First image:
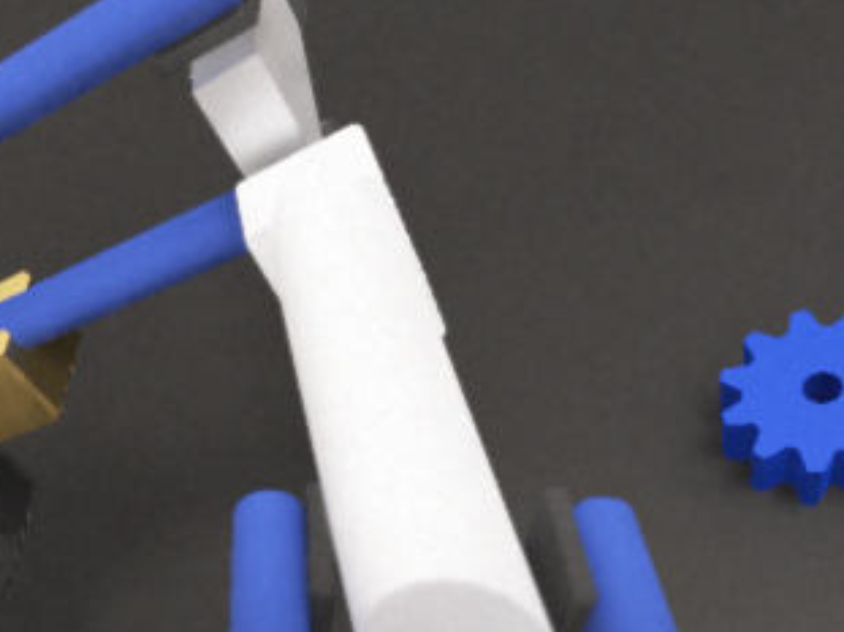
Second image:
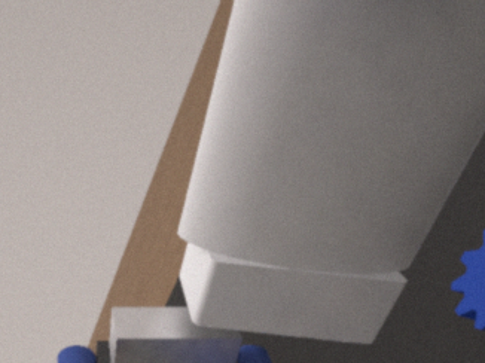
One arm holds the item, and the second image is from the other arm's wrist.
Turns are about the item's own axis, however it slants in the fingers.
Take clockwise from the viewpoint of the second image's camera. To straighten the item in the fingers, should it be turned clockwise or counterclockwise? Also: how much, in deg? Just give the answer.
27° clockwise

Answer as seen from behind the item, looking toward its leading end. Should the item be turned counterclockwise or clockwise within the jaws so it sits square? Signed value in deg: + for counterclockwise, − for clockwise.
-27

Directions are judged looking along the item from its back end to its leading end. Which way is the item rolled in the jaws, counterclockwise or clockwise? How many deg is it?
27° counterclockwise

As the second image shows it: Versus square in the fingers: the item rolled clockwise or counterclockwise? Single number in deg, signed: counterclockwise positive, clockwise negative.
27
